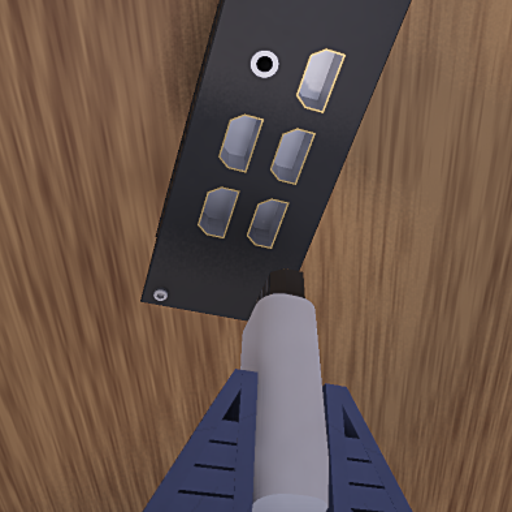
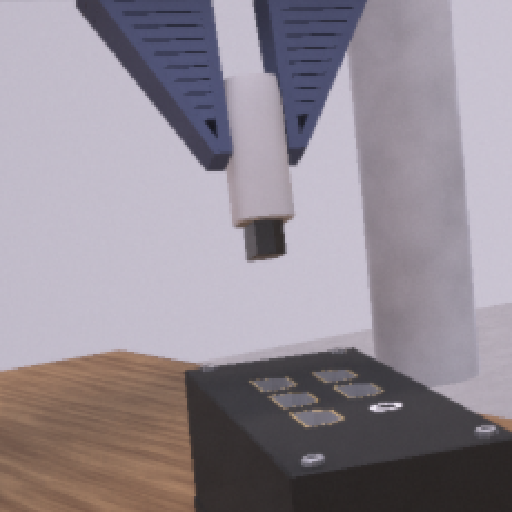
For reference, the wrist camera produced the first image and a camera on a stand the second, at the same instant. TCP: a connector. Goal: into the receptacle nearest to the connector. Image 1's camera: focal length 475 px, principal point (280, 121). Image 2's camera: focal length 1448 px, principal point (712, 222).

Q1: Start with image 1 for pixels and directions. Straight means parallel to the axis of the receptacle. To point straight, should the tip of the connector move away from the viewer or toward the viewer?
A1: away
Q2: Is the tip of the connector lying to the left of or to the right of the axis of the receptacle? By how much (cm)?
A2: 0.12 cm right
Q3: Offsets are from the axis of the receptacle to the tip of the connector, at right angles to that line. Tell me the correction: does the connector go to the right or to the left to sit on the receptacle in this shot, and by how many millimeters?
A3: To the left, 1.2 millimeters
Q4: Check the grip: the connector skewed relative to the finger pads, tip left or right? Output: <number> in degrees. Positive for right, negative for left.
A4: 0
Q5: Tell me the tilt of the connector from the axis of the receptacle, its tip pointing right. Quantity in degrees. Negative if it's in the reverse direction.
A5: 4
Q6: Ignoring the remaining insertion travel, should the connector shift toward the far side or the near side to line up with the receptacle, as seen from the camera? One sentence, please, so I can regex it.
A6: It should shift toward the far side.
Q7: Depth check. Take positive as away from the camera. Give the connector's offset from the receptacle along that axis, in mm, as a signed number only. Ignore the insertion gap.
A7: -3.4
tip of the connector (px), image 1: (277, 289)
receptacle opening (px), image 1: (266, 223)
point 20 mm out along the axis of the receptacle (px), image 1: (270, 267)
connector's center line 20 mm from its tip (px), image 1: (278, 373)
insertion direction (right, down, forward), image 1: [-0.08, -0.39, 0.92]
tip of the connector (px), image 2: (267, 257)
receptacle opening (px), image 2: (274, 384)
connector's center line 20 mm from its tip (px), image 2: (258, 175)
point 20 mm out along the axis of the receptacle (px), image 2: (267, 303)
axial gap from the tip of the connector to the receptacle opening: 3.18 cm
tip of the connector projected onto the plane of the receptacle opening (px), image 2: (278, 386)
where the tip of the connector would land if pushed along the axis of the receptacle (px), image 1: (269, 212)
